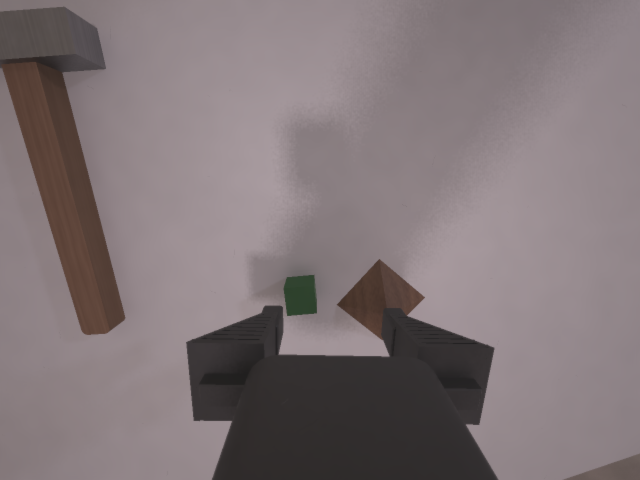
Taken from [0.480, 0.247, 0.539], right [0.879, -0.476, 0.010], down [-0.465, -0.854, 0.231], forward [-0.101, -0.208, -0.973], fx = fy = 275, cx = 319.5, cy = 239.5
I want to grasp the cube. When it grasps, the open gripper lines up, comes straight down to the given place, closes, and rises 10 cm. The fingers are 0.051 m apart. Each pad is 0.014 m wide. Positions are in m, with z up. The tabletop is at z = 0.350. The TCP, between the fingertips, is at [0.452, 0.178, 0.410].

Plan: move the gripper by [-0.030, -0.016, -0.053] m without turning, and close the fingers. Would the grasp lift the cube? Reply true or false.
false

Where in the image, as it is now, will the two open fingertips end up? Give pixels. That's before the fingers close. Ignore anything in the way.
[267, 318] and [337, 319]

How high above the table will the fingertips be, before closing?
0.007 m
